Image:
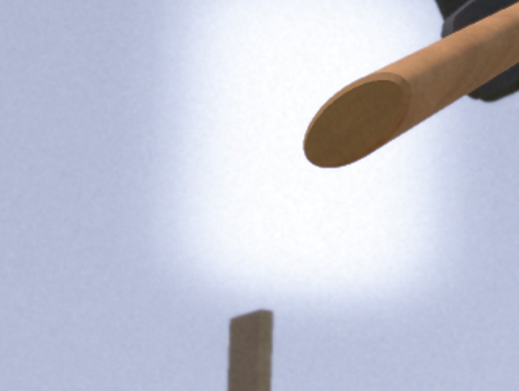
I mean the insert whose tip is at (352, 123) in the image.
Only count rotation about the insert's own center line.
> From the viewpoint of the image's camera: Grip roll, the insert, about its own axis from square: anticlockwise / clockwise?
Anticlockwise

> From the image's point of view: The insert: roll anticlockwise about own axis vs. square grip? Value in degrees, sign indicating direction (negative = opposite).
11

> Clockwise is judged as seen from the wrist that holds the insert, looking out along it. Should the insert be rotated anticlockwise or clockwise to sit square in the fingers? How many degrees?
11° anticlockwise
